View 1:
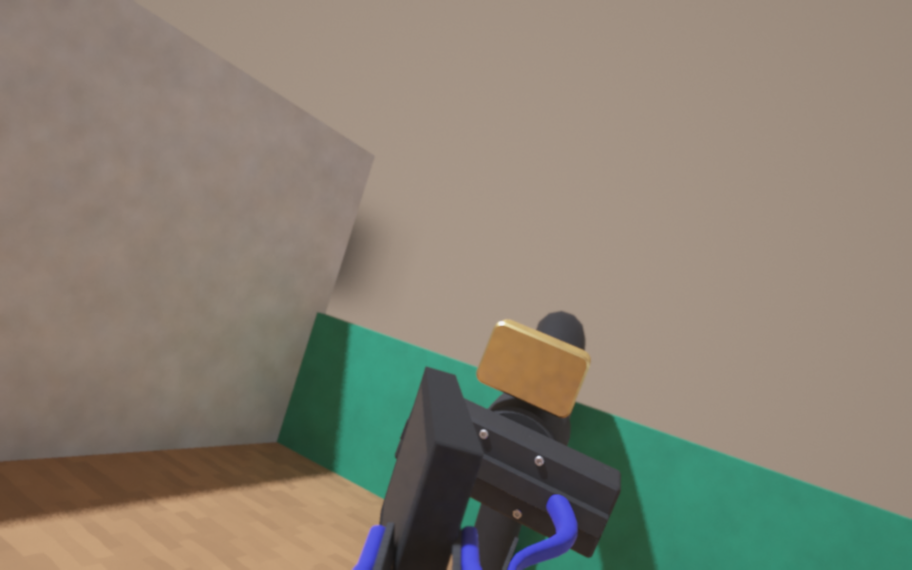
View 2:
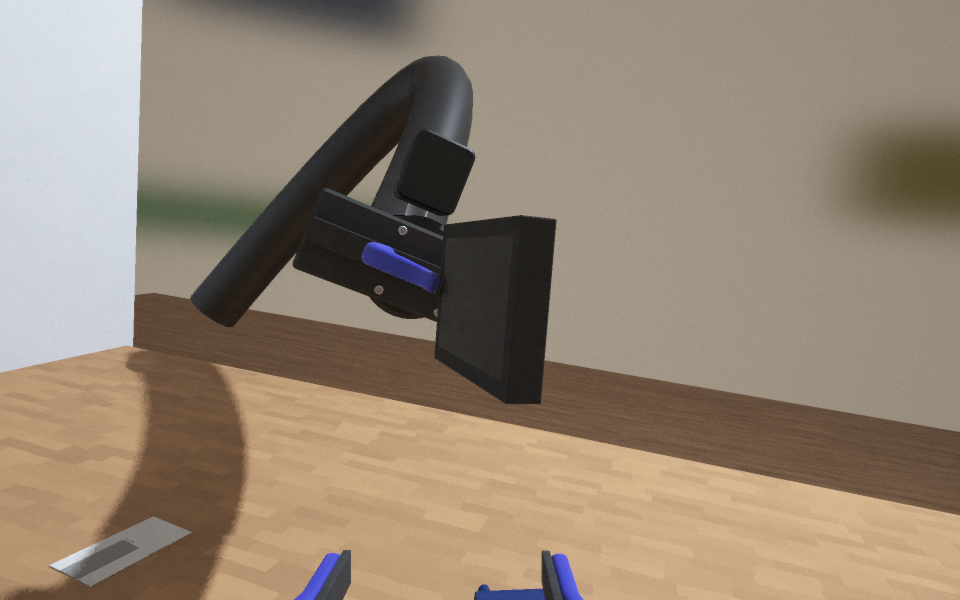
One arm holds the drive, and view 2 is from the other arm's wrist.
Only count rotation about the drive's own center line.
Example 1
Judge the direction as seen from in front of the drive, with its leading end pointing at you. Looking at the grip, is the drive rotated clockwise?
no

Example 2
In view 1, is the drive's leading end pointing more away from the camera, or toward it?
away
